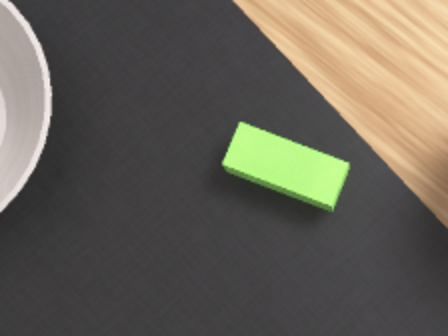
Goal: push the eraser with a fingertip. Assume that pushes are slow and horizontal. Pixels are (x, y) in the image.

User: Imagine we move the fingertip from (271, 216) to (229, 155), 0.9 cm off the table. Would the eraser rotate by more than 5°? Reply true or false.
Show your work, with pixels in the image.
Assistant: In the image, it goes mostly up.
The center of mass is at (286, 167).
The push's line passes left of the center of mass.
Pushing up, left of the center of mass, turns it clockwise.
Answer: true
